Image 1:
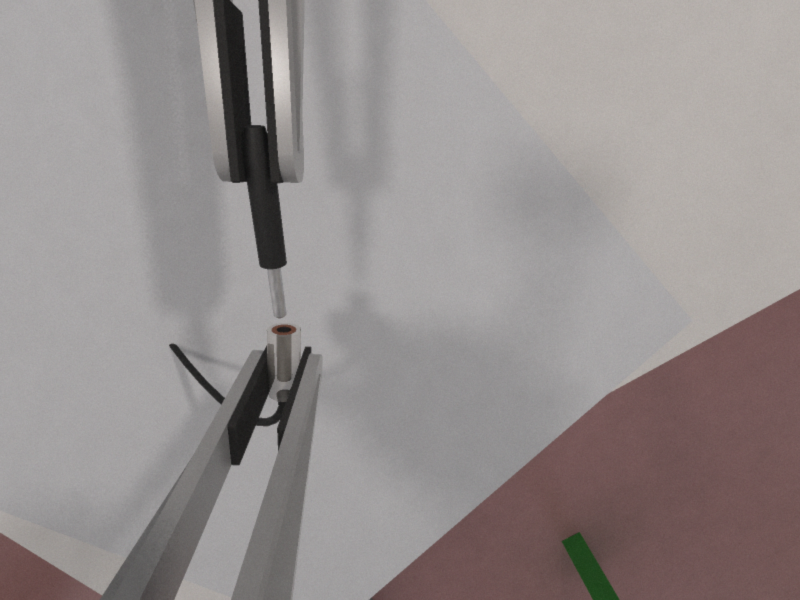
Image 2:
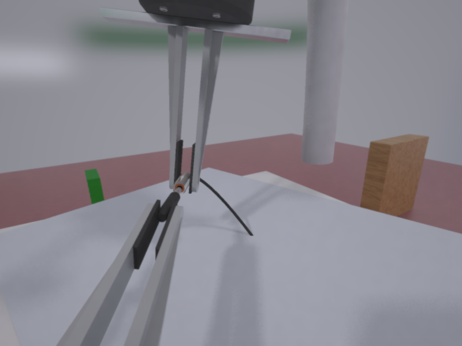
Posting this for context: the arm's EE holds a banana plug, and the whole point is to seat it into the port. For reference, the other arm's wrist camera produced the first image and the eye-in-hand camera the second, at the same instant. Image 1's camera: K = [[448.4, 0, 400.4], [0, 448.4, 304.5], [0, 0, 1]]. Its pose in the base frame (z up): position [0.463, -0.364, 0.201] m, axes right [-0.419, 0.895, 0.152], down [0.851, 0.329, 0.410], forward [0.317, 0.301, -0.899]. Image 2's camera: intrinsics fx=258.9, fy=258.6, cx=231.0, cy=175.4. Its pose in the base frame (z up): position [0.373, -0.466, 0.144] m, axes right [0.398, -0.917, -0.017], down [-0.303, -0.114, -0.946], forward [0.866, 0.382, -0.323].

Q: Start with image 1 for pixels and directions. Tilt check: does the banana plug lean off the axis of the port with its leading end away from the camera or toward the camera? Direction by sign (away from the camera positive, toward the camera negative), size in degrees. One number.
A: 7

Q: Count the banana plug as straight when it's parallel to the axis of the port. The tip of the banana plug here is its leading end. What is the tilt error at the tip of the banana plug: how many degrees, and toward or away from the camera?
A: 7° away from the camera

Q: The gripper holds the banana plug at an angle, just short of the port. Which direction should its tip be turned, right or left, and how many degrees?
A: Left, 6 degrees

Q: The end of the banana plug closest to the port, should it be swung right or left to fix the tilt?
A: It should be swung left.

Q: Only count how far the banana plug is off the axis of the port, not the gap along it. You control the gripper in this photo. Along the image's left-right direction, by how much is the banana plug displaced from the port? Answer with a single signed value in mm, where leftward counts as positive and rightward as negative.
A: +1.1 mm

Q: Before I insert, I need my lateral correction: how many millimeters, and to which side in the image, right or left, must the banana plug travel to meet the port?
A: 1.1 mm, right
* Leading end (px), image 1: (280, 316)
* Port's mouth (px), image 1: (283, 329)
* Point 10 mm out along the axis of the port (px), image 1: (283, 300)
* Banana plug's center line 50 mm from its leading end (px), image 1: (257, 150)
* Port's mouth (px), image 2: (179, 188)
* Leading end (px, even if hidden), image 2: (179, 189)
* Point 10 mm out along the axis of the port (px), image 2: (176, 193)
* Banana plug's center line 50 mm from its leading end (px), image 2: (164, 214)
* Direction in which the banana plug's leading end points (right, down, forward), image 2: [-0.02, -0.23, 0.97]
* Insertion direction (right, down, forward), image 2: [0.07, -0.36, 0.93]
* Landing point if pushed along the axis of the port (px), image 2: (180, 187)
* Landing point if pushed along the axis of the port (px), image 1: (280, 330)

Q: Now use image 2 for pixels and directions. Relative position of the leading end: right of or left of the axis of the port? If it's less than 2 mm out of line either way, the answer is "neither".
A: neither
